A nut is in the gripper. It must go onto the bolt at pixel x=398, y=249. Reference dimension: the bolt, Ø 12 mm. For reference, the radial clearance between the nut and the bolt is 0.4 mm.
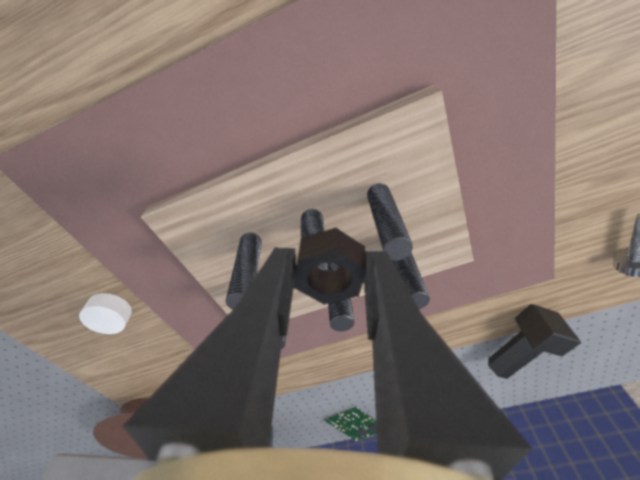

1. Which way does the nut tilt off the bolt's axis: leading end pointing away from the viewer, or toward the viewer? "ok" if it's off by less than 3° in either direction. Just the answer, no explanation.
ok
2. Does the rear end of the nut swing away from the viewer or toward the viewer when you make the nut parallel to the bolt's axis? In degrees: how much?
0°
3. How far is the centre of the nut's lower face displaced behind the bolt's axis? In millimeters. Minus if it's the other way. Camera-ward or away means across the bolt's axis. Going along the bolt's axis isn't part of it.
-24.0
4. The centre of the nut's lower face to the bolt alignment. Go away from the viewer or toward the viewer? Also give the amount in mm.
Away, 24.0 mm
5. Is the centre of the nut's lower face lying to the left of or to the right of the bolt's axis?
Left
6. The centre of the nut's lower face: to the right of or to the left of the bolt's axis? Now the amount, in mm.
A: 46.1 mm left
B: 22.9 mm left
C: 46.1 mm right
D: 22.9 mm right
B
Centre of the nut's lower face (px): [330, 255]
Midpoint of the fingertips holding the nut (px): [330, 260]
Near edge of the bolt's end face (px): [396, 238]
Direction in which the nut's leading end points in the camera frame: [0.05, -0.63, 0.78]
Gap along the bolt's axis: 22.9 mm
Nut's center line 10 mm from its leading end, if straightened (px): [332, 278]
